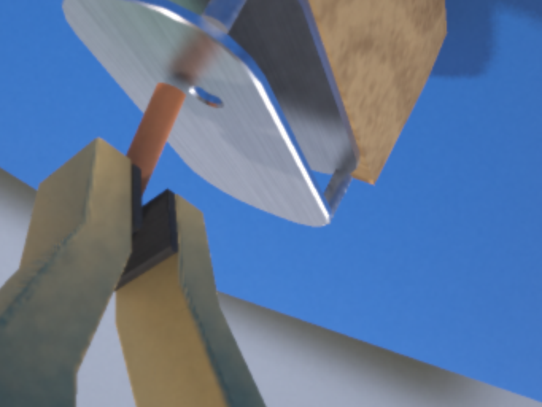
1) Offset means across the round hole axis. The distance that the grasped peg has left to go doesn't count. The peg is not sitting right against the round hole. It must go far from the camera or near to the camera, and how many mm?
Near to the camera, by 2.2 mm.

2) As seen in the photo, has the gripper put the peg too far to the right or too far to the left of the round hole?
It has put it too far to the left.

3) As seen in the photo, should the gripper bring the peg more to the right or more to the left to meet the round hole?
It should bring it more to the right.

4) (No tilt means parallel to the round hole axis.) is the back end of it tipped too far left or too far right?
right
